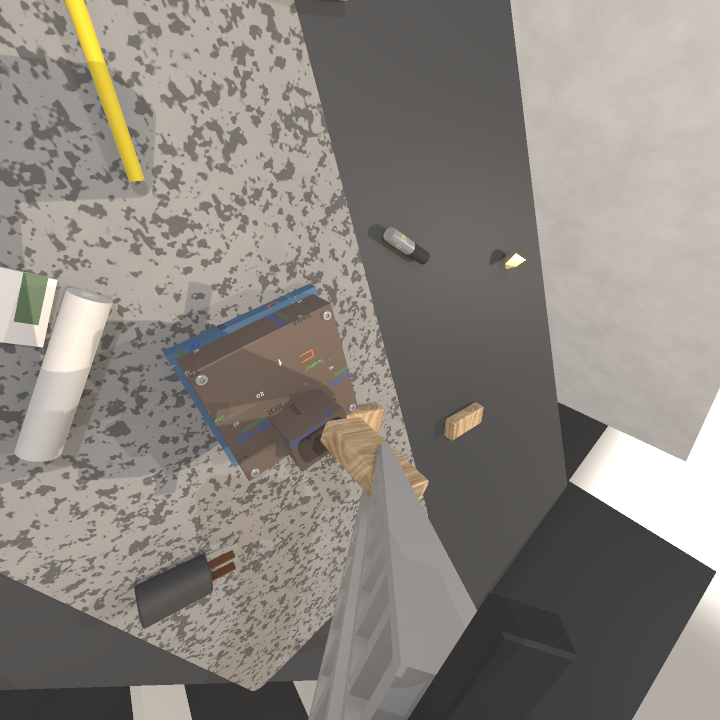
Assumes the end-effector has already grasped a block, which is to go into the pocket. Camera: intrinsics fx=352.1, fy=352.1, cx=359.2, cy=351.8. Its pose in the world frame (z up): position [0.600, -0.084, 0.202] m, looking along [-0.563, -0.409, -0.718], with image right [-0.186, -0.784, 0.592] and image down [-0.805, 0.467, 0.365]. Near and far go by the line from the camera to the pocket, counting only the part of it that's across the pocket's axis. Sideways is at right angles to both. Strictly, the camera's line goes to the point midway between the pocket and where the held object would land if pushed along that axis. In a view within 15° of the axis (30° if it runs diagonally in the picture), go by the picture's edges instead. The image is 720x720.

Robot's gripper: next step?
Swing the block's back end 6° closer to the camera, pivoting on its tip. Turn it 33° counterclockwise, as seen from its back end. Move the block 11.4 mm down in the image and 13.5 mm farther from the camera. Then slide it straight in.
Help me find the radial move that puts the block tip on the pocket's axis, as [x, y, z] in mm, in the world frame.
[-16.3, 6.7, 0.0]
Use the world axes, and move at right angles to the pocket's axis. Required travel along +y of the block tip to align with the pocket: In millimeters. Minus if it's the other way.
6.7
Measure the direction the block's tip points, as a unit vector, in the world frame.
[0.11, 0.00, -0.99]
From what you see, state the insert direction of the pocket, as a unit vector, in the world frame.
[0.00, 0.00, -1.00]
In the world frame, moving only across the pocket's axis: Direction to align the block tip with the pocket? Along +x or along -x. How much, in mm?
-x, 16.3 mm
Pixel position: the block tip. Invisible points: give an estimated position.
(340, 428)
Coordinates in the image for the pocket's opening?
(322, 439)
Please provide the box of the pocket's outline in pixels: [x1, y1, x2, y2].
[297, 416, 345, 462]
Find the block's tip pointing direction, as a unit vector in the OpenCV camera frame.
[-0.61, -0.45, 0.66]
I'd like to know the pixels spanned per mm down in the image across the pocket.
1.7
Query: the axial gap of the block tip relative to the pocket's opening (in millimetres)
15.8 mm
